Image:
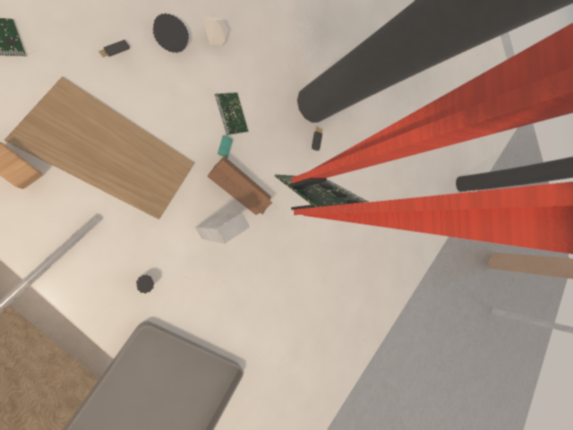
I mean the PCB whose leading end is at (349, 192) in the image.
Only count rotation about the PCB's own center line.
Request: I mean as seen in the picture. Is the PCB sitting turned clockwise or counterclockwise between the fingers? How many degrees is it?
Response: 25 degrees clockwise
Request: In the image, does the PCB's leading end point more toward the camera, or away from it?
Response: Away
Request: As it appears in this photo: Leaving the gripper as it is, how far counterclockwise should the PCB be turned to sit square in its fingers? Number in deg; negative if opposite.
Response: 25
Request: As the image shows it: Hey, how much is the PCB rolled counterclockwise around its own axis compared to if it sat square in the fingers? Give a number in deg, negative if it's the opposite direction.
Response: -25
